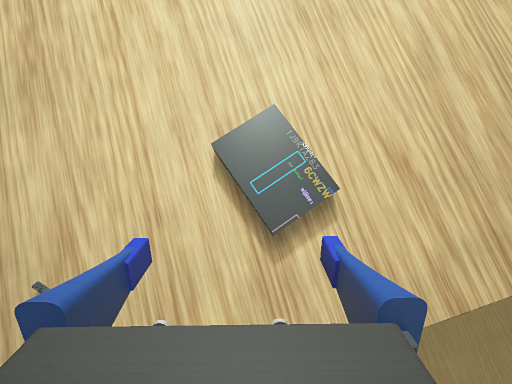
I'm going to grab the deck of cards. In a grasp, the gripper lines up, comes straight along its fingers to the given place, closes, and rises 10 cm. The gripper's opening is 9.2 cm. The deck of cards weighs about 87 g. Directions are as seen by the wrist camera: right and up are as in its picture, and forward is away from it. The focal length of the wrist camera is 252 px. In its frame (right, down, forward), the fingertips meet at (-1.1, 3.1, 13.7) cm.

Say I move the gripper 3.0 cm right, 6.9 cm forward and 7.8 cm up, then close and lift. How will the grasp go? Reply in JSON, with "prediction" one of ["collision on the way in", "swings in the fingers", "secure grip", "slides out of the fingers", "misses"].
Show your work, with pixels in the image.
Open fingertips: (223, 135) and (336, 134)
Their height above the table: 2.4 cm
Way in: clear.
Between the pads: nothing. They close 0.3 cm short of it.
Answer: {"prediction": "misses"}
